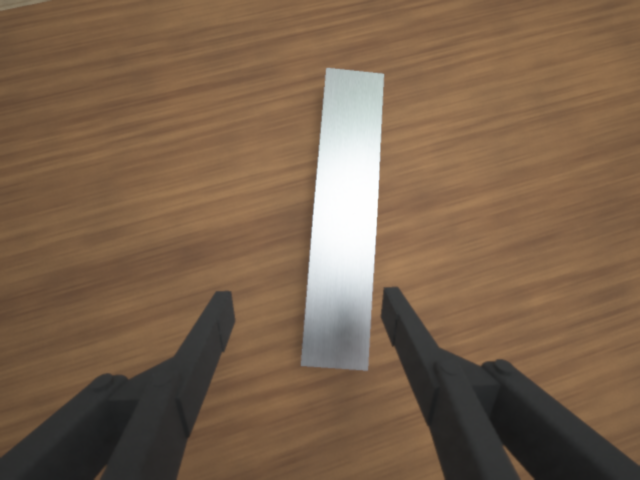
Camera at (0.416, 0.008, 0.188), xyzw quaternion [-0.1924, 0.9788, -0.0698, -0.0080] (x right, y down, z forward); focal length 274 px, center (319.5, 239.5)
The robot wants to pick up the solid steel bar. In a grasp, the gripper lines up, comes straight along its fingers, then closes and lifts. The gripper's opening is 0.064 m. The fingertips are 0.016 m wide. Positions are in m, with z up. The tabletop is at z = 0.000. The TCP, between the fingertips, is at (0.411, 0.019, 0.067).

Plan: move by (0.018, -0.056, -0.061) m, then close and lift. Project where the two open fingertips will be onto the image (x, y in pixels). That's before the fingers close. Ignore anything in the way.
(268, 207) and (362, 206)

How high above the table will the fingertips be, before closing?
0.006 m

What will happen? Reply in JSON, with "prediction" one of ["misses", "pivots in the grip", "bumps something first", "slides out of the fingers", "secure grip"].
{"prediction": "bumps something first"}

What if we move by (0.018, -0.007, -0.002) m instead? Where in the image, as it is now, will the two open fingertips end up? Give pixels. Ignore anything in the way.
(204, 275) and (349, 272)

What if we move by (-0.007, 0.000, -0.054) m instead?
(267, 301) and (369, 298)

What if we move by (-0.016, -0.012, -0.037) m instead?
(286, 290) and (398, 288)

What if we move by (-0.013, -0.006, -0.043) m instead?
(277, 297) and (385, 294)

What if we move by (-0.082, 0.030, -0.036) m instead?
(368, 408) and (483, 403)

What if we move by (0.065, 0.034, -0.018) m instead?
(87, 317) and (223, 314)

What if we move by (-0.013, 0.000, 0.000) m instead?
(262, 318) and (409, 313)

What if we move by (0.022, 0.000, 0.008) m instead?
(177, 287) and (337, 283)
